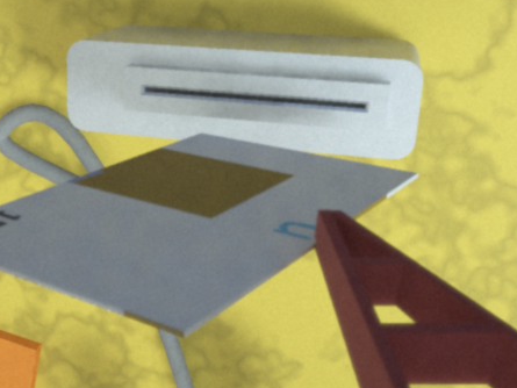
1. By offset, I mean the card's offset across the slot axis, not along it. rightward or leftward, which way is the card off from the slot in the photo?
rightward

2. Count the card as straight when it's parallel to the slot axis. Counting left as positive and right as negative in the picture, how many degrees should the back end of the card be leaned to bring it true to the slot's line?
-21°

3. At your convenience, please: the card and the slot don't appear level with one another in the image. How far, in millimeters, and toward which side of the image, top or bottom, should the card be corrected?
Toward the top, 9.3 mm

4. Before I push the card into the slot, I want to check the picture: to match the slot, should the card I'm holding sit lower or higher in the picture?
higher
